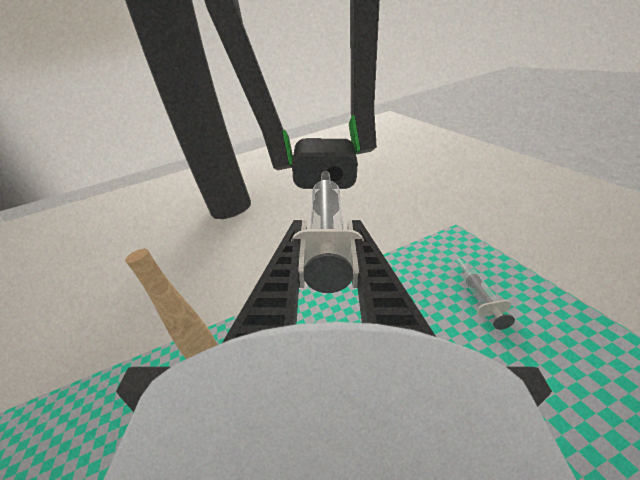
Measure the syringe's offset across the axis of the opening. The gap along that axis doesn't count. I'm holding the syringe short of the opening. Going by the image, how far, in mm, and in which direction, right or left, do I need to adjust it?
5.0 mm, right
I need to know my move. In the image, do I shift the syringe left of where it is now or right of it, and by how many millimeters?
Right of it, 5.0 mm
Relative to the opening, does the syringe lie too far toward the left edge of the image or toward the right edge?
It lies too far toward the left edge.
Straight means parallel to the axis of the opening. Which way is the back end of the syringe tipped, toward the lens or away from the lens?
Toward the lens
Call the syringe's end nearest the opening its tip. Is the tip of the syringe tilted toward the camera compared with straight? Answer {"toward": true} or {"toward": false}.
{"toward": false}
